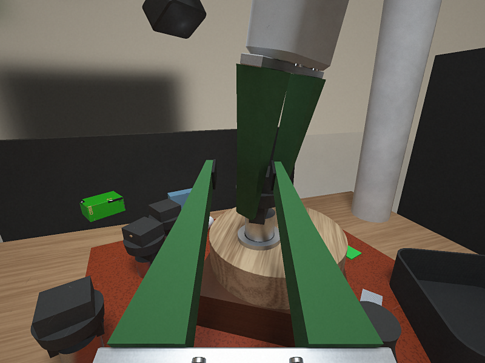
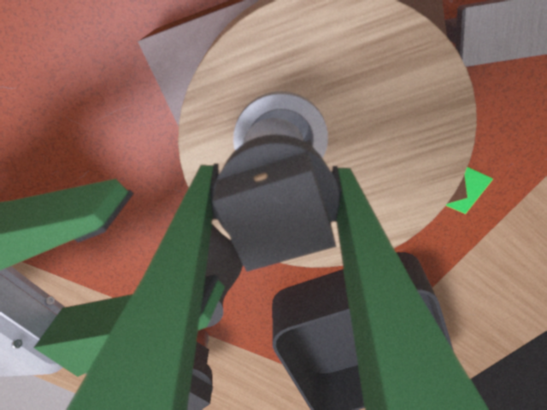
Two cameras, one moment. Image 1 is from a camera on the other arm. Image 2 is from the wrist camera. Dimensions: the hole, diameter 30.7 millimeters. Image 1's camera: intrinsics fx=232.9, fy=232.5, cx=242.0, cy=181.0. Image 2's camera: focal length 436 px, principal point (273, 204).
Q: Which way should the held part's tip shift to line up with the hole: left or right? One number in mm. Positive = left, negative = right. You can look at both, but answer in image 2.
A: -3.5

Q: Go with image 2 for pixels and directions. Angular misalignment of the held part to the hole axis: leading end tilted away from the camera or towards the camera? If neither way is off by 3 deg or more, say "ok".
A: ok

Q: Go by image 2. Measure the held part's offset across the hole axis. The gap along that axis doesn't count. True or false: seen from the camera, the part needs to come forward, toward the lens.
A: True

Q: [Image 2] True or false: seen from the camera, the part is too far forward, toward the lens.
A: False

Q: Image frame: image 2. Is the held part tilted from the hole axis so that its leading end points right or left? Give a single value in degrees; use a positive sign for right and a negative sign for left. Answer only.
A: 0

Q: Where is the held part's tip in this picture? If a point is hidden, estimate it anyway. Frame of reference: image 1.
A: (259, 233)

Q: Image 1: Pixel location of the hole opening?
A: (259, 233)

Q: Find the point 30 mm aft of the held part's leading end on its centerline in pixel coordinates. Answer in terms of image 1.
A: (260, 207)

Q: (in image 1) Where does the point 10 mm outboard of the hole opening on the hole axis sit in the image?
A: (259, 224)

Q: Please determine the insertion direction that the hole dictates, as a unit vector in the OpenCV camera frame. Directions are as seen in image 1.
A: [0.01, 0.94, 0.34]

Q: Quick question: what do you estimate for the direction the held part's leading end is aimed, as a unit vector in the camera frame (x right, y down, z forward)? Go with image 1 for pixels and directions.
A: [0.00, 0.94, 0.34]

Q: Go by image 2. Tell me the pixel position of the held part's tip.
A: (273, 146)

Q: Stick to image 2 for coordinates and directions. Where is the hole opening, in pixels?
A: (280, 140)

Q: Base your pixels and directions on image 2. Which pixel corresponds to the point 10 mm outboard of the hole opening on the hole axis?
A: (281, 149)

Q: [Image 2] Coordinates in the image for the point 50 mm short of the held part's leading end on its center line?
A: (275, 198)

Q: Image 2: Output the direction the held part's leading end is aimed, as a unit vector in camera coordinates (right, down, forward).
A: [-0.01, -0.52, 0.86]

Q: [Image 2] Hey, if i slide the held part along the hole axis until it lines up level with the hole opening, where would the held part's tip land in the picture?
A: (273, 144)

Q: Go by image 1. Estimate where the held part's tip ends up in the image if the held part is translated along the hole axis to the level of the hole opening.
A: (259, 235)
